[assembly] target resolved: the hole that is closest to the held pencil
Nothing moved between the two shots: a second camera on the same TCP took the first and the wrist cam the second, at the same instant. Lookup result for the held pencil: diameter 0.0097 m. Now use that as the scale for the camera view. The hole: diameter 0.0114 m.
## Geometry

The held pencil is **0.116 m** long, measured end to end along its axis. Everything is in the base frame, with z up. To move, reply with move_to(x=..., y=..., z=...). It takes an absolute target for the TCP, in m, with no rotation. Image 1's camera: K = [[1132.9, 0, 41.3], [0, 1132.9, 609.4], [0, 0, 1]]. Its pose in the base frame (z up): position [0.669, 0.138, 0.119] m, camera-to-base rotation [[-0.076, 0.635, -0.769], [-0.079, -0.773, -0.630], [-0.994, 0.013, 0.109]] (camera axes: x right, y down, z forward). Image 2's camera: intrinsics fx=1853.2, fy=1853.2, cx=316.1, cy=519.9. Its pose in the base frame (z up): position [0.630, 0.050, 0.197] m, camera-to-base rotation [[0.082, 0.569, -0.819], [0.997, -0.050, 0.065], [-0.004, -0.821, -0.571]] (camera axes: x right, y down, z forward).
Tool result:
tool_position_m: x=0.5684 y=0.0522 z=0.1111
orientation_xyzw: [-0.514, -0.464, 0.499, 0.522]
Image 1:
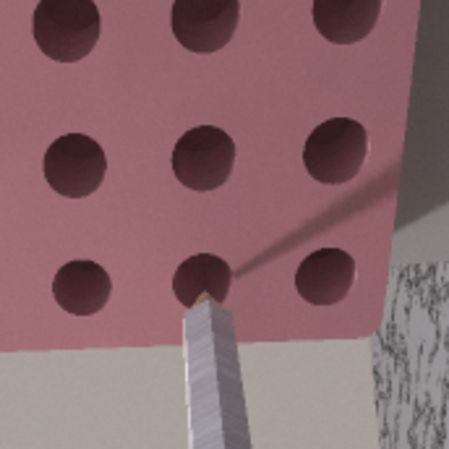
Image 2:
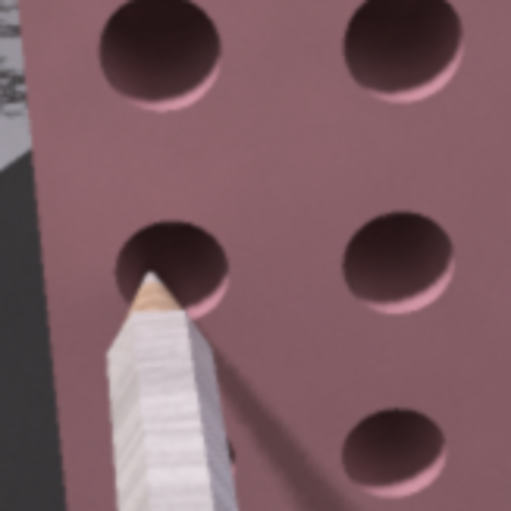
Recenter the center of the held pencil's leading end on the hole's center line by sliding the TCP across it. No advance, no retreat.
move_to(x=0.5684, y=0.0544, z=0.1115)
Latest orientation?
[-0.514, -0.464, 0.499, 0.522]
